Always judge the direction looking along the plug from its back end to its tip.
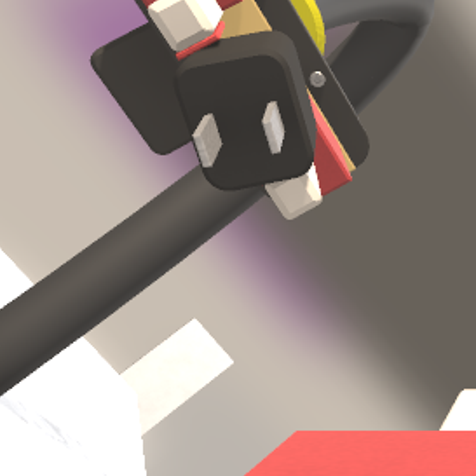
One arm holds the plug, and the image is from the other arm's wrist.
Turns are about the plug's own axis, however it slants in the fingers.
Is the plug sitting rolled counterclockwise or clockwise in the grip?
counterclockwise
